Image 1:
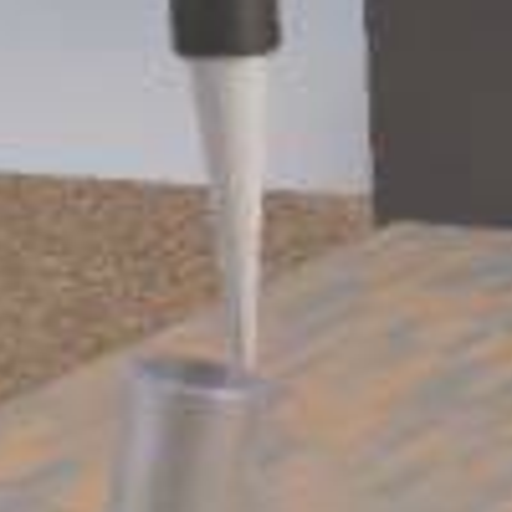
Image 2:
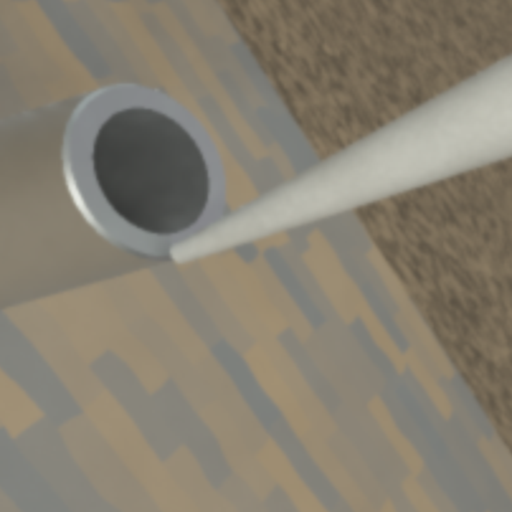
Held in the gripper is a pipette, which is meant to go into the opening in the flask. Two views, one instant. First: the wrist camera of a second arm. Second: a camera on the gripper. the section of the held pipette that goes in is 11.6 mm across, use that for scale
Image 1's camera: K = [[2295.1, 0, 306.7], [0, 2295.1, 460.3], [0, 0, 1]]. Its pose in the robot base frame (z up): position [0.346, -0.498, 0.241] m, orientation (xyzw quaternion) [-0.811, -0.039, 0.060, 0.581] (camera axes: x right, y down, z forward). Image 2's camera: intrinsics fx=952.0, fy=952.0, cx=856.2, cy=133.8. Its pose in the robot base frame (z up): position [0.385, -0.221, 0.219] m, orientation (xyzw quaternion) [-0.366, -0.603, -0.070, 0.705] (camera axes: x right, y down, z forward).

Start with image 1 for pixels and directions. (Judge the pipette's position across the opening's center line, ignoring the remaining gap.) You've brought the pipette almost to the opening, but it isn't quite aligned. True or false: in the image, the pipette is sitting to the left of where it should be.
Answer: False

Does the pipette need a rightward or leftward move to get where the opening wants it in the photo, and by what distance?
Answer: Leftward, 7 mm

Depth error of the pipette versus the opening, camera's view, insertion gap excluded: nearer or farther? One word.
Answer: farther

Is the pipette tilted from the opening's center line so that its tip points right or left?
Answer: right

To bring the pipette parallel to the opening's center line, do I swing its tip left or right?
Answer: left
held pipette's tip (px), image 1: (246, 367)
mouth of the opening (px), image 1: (196, 372)
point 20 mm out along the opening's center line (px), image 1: (216, 239)
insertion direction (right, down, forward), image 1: [-0.16, 0.95, 0.28]
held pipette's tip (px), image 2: (178, 254)
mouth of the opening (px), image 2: (154, 170)
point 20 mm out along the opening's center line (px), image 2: (314, 123)
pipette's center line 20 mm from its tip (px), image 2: (346, 180)
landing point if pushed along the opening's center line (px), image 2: (175, 255)
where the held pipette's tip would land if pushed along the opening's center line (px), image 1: (245, 369)

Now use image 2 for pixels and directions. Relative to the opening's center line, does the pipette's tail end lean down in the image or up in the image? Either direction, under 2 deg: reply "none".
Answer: up

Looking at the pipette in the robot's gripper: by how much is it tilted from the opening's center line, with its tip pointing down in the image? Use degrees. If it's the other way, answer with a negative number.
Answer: 7

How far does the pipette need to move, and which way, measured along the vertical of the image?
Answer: 10 mm toward the top

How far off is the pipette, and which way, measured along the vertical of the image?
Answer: 10 mm toward the bottom
